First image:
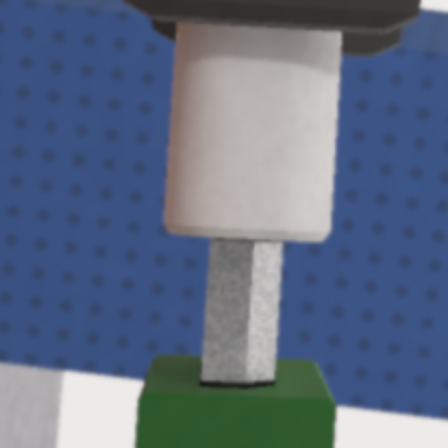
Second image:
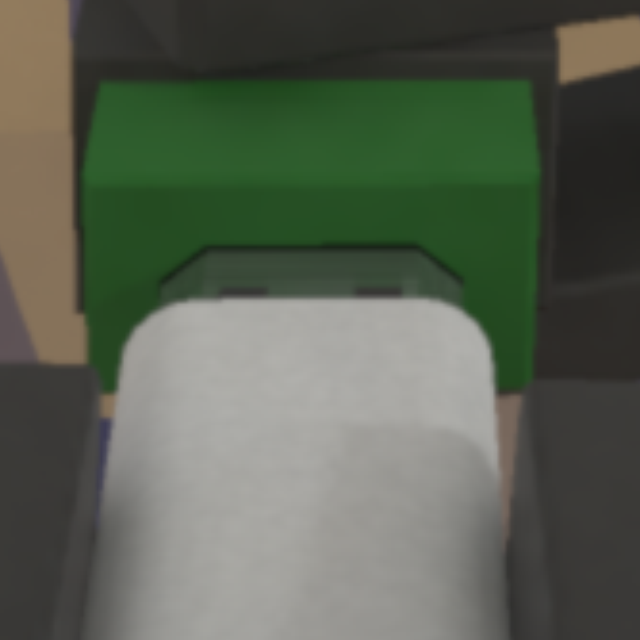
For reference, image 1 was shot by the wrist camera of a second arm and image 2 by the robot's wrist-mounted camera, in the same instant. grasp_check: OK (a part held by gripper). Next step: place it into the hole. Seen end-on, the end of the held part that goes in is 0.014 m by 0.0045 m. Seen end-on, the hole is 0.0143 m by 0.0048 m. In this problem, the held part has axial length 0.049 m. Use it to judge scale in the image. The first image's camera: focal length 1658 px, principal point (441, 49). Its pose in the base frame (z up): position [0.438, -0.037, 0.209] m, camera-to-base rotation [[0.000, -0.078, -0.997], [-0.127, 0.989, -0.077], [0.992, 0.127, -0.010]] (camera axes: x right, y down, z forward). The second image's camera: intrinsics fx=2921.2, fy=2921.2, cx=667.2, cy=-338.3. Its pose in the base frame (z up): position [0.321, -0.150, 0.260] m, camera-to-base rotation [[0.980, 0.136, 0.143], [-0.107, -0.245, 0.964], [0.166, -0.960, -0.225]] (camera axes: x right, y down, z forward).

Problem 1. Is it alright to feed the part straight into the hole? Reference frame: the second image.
Yes. It's lined up and straight, so push it straight in.
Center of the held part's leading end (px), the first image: (237, 371)
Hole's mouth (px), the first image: (237, 374)
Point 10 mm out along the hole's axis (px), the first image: (246, 220)
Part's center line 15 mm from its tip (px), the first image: (251, 142)
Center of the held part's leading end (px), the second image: (312, 290)
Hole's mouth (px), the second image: (311, 288)
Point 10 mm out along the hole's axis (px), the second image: (307, 406)
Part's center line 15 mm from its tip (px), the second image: (304, 473)
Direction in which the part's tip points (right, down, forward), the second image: [-0.09, -0.31, 0.94]
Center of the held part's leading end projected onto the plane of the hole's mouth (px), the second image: (312, 288)
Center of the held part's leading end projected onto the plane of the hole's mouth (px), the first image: (237, 374)
